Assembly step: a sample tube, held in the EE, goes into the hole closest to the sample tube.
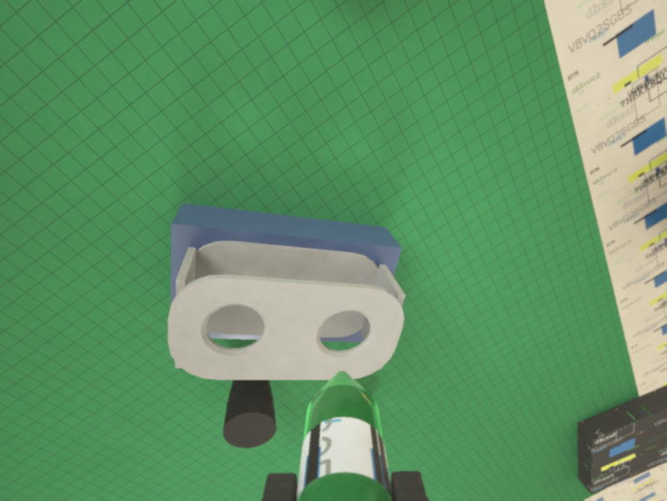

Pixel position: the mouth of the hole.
(346, 334)

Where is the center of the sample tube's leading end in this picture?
(342, 377)

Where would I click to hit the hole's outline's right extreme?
(371, 326)

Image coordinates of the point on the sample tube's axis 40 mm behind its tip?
(343, 478)

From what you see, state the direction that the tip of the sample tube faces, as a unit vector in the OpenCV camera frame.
[0.00, -0.27, 0.96]

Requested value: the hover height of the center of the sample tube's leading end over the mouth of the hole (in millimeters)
25.9 mm

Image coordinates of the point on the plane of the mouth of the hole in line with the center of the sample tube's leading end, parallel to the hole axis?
(328, 330)

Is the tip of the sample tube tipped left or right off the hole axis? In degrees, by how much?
right, 8 deg

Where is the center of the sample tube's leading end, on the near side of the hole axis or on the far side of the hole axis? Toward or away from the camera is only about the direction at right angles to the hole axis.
near side

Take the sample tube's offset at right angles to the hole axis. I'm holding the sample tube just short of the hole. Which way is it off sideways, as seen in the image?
Left.

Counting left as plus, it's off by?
6.2 mm

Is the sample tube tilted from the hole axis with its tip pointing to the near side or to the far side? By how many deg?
far side, 14 deg

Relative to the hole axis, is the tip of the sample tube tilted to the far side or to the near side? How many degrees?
far side, 14 deg
